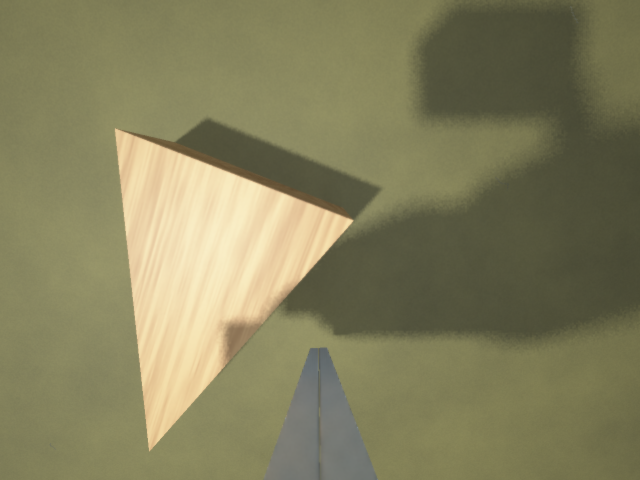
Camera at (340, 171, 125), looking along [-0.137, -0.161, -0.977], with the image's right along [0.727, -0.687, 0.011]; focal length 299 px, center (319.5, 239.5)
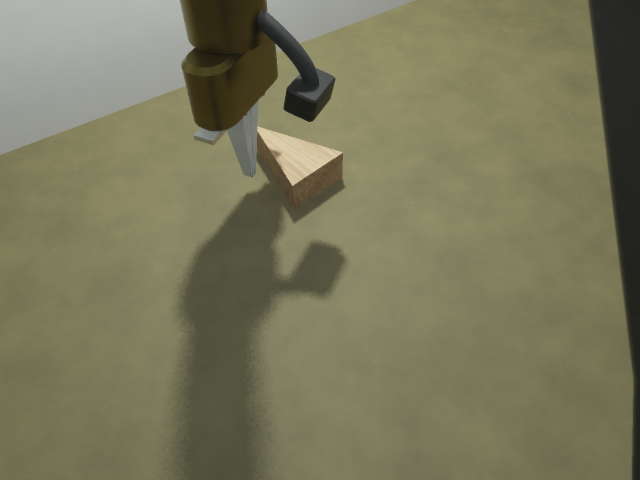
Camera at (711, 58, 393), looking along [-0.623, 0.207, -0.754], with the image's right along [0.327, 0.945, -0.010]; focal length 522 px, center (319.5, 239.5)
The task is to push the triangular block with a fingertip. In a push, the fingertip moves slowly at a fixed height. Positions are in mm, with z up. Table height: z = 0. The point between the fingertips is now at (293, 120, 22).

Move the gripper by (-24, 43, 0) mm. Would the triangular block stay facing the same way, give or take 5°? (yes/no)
no

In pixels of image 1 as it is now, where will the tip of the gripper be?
(193, 325)

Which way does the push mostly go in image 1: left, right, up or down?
left

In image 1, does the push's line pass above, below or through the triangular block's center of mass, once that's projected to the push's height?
Below it

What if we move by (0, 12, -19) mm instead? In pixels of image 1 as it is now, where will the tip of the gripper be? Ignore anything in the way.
(299, 316)
